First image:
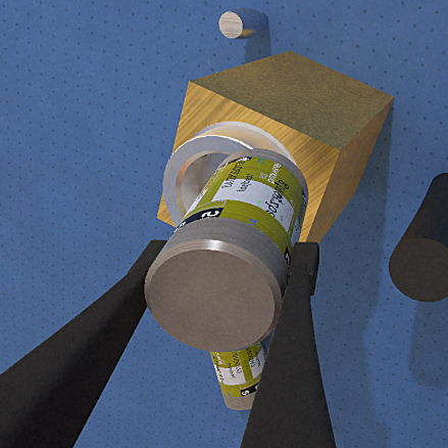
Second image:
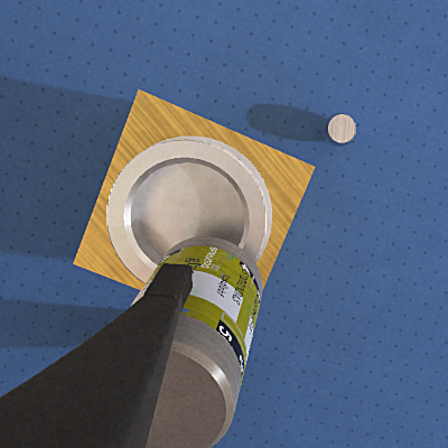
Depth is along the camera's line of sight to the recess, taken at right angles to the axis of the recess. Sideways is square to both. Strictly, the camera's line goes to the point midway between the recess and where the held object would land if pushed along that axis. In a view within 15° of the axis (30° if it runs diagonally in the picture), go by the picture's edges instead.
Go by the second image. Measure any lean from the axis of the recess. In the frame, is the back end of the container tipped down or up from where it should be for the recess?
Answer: down

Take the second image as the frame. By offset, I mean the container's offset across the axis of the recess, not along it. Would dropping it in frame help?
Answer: No

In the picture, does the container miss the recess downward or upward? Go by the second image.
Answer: It misses downward in the picture.

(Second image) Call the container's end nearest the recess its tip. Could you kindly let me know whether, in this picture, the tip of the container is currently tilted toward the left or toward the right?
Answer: The tip is tilted toward the right.

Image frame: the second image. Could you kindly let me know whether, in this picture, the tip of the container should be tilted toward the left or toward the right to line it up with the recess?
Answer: The tip should be tilted toward the left.

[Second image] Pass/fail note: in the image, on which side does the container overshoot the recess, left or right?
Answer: Right
